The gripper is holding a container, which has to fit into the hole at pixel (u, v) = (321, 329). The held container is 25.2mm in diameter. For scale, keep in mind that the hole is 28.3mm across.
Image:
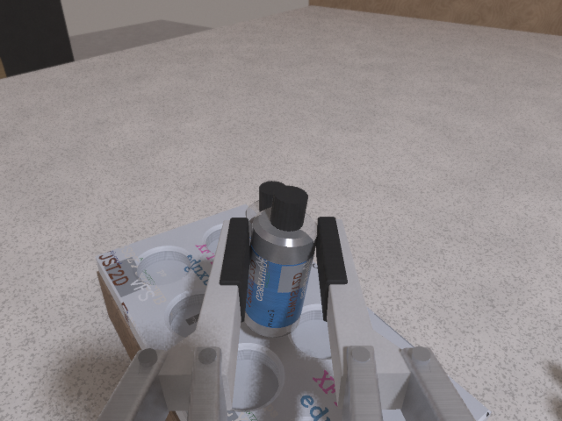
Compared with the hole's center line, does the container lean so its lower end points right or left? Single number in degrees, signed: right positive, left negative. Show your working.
Lower end at (271, 317)
50 mm back along its center line: (285, 226)
If it were straight, that would be at (274, 226)
The difference has a component of 11.3 px right
At about 2.65 px/mm, that's 11.3 / 2.65 = 4.3 mm
Its upper end leans asin(4.3 / 50) = 5° that way, so its lower end points left
Answer: -5
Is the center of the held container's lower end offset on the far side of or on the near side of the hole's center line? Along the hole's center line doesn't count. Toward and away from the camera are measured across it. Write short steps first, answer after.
Lower end at (271, 317), hole at (321, 329)
Gap along the axis ≈ 9.2 mm
Pushed straight in, it lands at (270, 331)
Its miss has a component of 6.9 px to the near side
Scale that way ≈ 1.72 px/mm
Offset = 6.9 / 1.72 = 4.0 mm
Answer: Near side
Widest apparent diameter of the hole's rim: 62 px
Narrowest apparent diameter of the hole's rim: 48 px
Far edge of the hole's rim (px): (322, 307)
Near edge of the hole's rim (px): (321, 355)
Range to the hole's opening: 20.1 cm
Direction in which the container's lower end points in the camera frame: [-0.12, 0.83, 0.55]
